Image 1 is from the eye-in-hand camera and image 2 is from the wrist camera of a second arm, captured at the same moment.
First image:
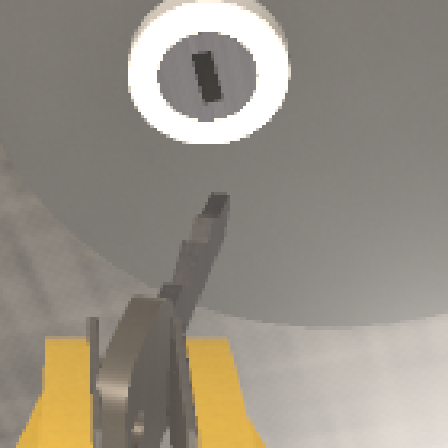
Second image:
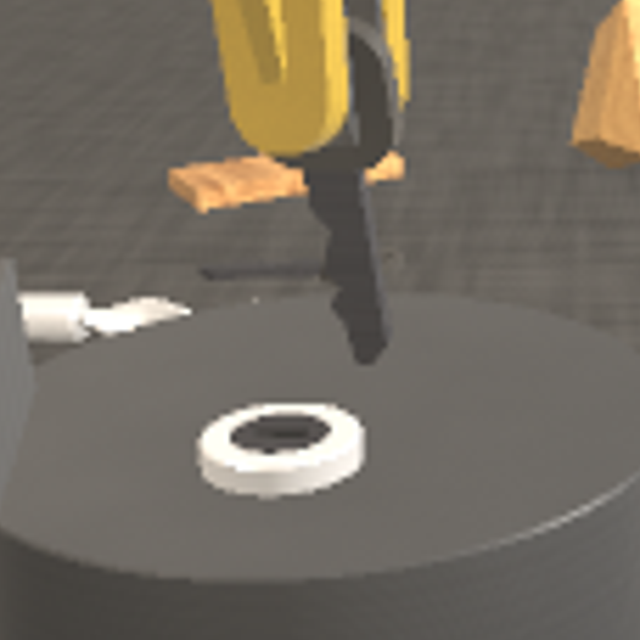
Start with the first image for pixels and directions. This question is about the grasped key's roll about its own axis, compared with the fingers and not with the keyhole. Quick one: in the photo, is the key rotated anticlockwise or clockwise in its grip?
It's rotated anticlockwise in its grip.
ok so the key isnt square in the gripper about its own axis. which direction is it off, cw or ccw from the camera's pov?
ccw
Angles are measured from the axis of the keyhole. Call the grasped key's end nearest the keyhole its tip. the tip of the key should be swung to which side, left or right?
left
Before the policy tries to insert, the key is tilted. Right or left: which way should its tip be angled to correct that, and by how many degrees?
Left, 13 degrees
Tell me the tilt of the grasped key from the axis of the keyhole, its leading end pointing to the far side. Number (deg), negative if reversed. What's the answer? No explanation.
0
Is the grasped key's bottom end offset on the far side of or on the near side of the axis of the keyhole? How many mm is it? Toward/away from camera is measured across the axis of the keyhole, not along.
12.0 mm to the far side
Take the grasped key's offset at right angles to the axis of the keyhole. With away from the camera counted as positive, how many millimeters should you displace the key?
-12.0 mm
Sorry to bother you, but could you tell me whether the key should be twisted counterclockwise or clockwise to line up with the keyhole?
Counterclockwise
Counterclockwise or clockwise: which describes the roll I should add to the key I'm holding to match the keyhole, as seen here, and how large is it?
Counterclockwise, 11°.
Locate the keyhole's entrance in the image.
(207, 77)
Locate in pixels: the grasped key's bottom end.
(220, 200)
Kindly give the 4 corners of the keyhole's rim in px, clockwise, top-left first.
(191, 54), (211, 50), (223, 100), (203, 103)
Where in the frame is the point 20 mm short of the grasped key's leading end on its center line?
(179, 295)
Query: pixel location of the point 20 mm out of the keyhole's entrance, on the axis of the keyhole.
(203, 162)
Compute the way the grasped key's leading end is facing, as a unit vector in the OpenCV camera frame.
[0.34, -0.63, 0.70]
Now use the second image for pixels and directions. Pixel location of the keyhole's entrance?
(280, 432)
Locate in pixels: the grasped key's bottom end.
(367, 359)
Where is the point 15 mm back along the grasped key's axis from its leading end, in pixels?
(349, 257)
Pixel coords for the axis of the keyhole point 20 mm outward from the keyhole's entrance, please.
(268, 286)
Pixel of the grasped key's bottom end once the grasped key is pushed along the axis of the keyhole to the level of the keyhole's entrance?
(372, 435)
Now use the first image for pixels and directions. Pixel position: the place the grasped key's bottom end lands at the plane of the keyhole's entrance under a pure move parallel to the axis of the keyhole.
(222, 156)
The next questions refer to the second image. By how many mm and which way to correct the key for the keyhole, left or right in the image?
11.8 mm left
